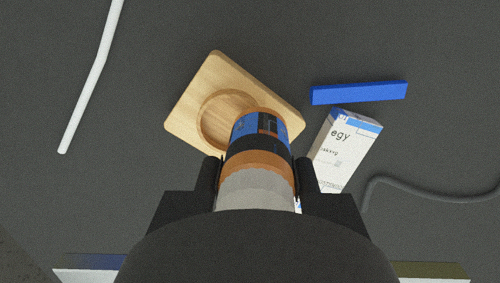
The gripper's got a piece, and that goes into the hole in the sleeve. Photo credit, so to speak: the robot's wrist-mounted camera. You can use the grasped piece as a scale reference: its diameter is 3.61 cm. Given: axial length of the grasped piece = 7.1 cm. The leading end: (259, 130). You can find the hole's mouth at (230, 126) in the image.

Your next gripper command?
Swing the piece's rear end 5° right and 4° toward the camera, pivoting on its leading end. Shift the piece 19.8 mm left. Then guide it straight in.
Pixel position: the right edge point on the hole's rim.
(259, 125)
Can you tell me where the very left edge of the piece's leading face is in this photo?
(235, 129)
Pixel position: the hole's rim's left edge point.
(200, 127)
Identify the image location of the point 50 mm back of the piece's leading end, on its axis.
(256, 183)
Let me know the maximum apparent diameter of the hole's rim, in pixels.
60 px
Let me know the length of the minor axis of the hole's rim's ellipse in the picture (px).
53 px
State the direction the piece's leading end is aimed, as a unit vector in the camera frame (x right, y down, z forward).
[0.06, -0.56, 0.83]
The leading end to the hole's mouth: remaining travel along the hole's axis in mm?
8.3 mm
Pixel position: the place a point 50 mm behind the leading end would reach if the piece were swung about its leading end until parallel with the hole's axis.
(266, 177)
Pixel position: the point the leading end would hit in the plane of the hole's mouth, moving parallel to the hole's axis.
(258, 124)
